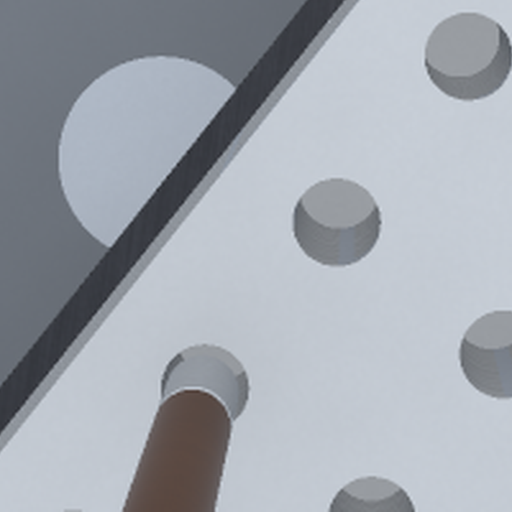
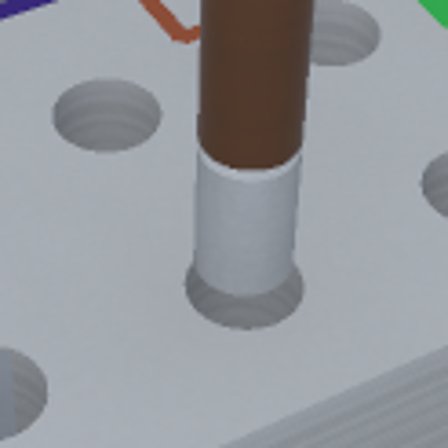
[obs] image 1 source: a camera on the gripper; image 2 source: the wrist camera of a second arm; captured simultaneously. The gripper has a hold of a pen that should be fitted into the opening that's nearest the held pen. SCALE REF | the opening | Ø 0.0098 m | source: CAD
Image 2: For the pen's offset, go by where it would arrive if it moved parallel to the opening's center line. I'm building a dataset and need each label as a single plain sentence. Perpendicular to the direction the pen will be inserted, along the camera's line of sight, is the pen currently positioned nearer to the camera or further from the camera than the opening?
It is positioned nearer to the camera.

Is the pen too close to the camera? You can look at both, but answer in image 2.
Yes.

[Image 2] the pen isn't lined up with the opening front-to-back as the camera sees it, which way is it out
forward, toward the camera
